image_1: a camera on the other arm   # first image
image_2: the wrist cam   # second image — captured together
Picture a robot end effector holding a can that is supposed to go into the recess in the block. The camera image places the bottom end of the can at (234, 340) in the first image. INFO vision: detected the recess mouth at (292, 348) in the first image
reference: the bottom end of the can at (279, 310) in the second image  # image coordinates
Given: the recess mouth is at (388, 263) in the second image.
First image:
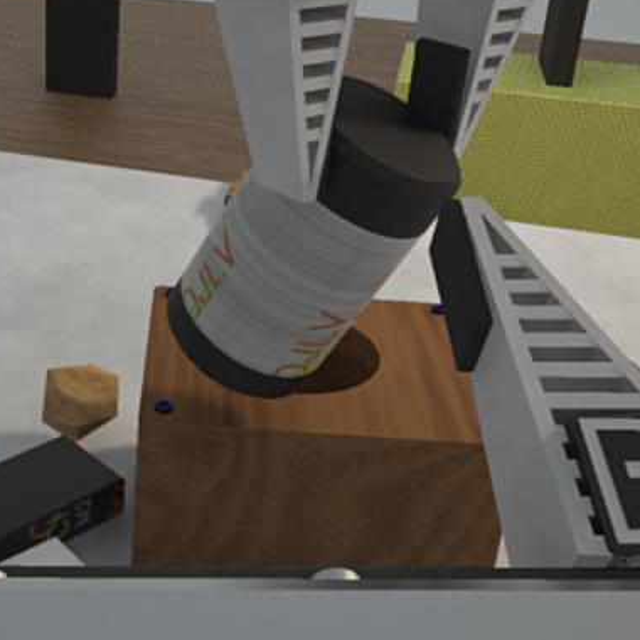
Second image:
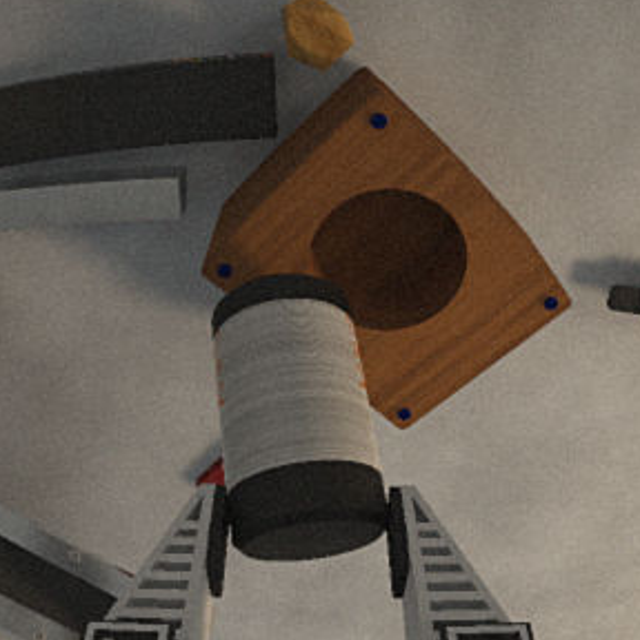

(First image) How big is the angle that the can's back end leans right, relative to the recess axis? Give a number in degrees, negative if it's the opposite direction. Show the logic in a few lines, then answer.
Leading end at (234, 340)
50 mm back along its center line: (353, 174)
If it were straight, that would be at (252, 125)
The difference has a component of 104.5 px right
At about 5.01 px/mm, that's 104.5 / 5.01 = 20.9 mm
Its back end leans asin(20.9 / 50) = 25° that way, so its leading end points left
Final answer: 25
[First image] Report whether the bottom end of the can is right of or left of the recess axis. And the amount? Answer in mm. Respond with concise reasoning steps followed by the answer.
Leading end at (234, 340), recess at (292, 348)
Gap along the axis ≈ 14.6 mm
Pushed straight in, it lands at (229, 397)
Its miss has a component of 57.5 px left
Scale that way ≈ 4.19 px/mm
Offset = 57.5 / 4.19 = 13.7 mm
Final answer: 13.7 mm left
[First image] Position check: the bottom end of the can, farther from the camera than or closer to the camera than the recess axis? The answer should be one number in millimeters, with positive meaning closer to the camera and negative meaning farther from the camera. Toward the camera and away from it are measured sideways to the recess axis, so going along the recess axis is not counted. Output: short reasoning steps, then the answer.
The first image: leading end at (234, 340), recess at (292, 348)
The second image: leading end at (279, 310), recess at (388, 263)
Let g be the gap along the axis, d the offset away from the first image's camera, and s the offset to the right in the first image
s ≈ -13.7 mm
In the first image it looks 0.1 mm out along the axis: 0.88 g + 0.47 d + 0.01 s = 0.1
In the second image it looks -30.0 mm across the axis (right is positive): 0.9 d + 0.44 s = -30.0
Solving: g = 14.5 mm, d = -26.6 mm
Final answer: 26.6
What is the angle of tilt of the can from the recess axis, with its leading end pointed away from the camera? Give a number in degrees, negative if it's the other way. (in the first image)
12
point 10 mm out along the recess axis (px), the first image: (296, 312)
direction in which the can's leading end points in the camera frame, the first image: [-0.43, 0.72, 0.55]
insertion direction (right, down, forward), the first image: [-0.05, 0.93, 0.37]
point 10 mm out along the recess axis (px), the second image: (392, 279)
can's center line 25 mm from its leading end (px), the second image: (291, 394)
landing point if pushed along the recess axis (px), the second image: (281, 285)
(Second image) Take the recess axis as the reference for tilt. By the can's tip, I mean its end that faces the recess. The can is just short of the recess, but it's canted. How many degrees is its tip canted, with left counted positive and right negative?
+6°
